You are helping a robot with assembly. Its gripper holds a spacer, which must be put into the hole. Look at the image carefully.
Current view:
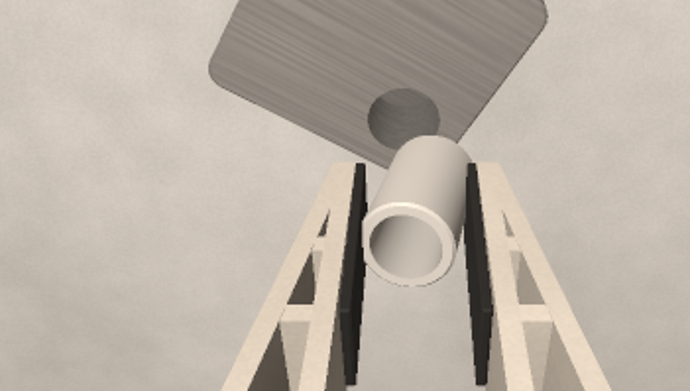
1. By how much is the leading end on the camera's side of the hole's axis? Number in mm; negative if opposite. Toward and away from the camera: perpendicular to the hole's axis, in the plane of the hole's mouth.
5.4
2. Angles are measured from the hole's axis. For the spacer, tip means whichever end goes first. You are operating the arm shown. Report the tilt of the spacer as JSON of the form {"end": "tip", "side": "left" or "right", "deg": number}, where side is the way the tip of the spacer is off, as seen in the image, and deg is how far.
{"end": "tip", "side": "right", "deg": 11}
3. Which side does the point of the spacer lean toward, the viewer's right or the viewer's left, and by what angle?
The viewer's right, 11°
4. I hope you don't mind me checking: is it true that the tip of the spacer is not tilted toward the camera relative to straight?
Yes
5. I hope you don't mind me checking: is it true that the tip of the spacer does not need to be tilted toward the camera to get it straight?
No
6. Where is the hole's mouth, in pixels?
(403, 120)
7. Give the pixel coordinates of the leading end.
(433, 174)
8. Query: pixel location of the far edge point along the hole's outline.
(404, 151)
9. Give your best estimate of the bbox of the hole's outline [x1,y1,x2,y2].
[367, 88, 439, 151]
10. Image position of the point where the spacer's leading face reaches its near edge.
(434, 135)
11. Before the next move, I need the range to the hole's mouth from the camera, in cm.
18.3 cm
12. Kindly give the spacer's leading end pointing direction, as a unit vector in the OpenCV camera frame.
[0.19, -0.48, 0.86]
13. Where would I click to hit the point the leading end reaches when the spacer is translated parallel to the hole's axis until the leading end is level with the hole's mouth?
(430, 101)
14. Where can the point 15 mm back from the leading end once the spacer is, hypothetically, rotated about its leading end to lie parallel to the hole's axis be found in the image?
(434, 218)
